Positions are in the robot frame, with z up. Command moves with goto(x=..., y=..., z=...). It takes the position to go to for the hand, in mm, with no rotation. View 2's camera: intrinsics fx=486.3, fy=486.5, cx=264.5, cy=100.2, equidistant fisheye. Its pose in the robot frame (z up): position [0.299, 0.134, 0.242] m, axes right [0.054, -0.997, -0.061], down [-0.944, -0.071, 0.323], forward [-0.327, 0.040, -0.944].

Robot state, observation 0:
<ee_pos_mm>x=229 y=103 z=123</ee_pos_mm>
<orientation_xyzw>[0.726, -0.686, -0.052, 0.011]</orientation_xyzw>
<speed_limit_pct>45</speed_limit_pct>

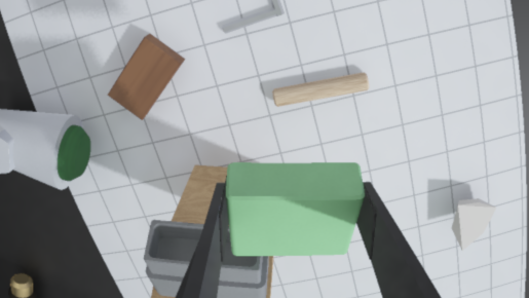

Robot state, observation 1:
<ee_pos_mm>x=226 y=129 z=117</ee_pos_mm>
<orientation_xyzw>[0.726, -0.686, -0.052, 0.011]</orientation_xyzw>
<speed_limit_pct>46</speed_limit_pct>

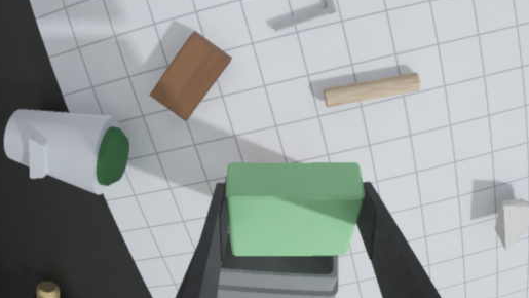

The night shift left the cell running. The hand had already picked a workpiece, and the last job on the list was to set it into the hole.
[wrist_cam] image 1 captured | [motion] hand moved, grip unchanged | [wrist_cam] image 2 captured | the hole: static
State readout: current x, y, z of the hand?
x=226 y=129 z=117

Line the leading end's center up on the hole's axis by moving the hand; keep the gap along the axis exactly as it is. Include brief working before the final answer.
Now at x=226 y=129 z=117
Move by x=-1 y=4 z=2
x: 226 - 1 = 225
y: 129 + 4 = 133
z: 117 + 2 = 119
Final answer: goto(x=225, y=133, z=119)

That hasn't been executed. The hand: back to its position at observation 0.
goto(x=229, y=103, z=123)
